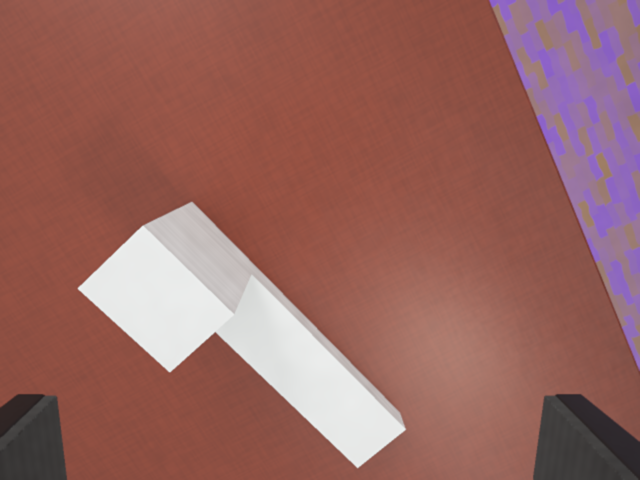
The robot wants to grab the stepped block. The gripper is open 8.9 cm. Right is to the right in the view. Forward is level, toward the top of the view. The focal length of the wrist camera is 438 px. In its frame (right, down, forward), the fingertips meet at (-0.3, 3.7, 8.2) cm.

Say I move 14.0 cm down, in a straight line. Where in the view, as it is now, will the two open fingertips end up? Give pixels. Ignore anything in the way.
(216, 254) and (394, 256)

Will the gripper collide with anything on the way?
Yes
